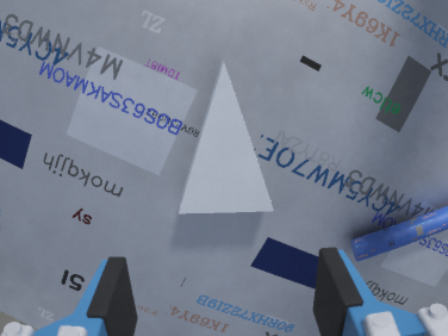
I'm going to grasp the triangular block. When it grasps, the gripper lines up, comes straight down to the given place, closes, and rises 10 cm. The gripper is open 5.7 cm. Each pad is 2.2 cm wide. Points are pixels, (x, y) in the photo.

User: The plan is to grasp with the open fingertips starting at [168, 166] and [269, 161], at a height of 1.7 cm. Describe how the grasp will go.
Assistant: It's held firmly, and lifts cleanly.
